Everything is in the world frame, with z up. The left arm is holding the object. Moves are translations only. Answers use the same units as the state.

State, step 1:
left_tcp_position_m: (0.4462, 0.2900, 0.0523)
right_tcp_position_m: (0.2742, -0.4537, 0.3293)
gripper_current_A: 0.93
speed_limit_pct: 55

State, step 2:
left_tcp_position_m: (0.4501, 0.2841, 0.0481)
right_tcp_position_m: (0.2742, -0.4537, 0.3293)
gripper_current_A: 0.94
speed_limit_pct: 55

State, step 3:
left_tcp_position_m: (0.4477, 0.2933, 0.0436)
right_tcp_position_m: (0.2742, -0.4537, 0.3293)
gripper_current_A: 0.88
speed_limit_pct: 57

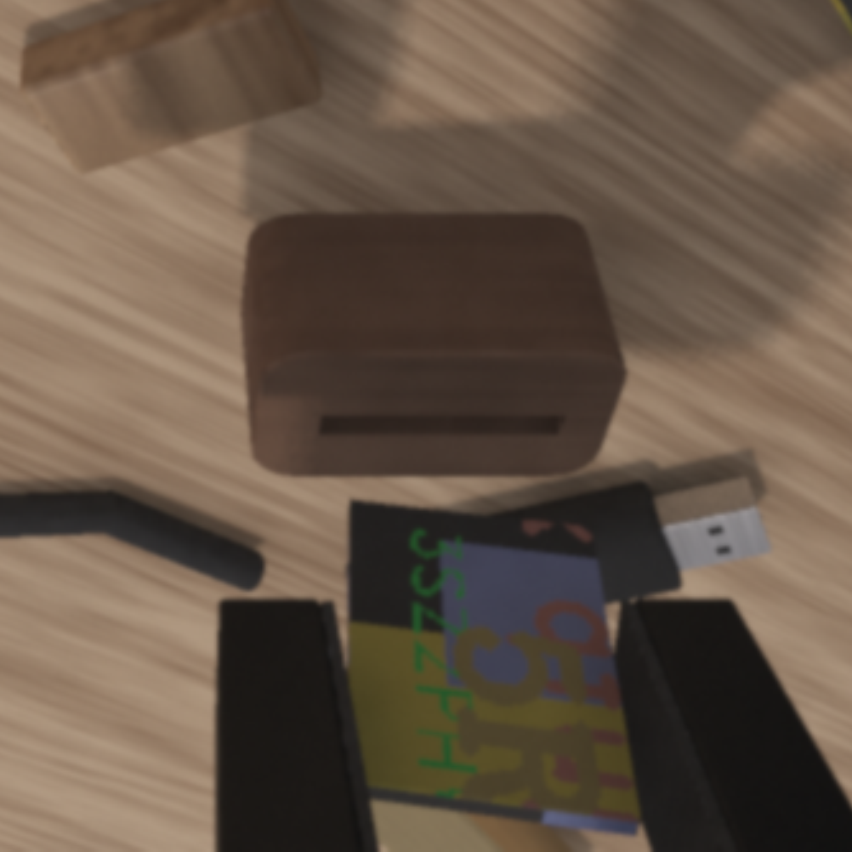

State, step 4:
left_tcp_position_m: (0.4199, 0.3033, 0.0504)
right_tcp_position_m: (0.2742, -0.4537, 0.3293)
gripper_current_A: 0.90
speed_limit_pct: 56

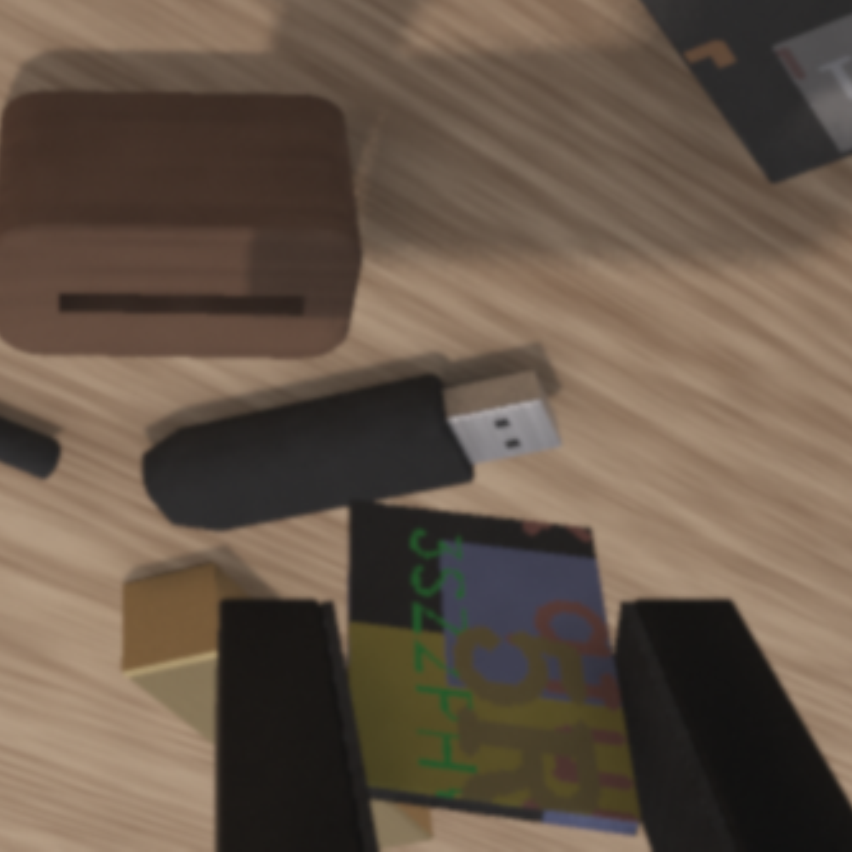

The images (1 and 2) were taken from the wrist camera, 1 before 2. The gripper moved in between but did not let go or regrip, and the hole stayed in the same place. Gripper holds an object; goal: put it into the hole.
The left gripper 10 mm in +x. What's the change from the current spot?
(0.0100, 0.0000, 0.0000)
